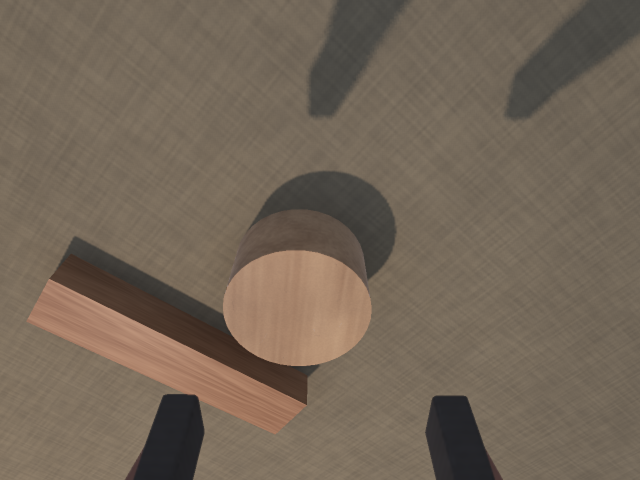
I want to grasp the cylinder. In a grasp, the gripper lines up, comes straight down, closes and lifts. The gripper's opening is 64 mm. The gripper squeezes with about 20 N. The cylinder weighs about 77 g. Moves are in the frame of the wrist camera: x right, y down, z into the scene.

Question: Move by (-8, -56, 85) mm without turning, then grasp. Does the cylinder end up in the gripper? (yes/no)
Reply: no

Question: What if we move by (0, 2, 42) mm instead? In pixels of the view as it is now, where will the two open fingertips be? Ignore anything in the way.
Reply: (231, 376) and (401, 377)

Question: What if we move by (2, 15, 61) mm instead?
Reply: (243, 394) and (397, 395)

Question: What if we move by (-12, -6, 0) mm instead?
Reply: (159, 392) and (385, 393)
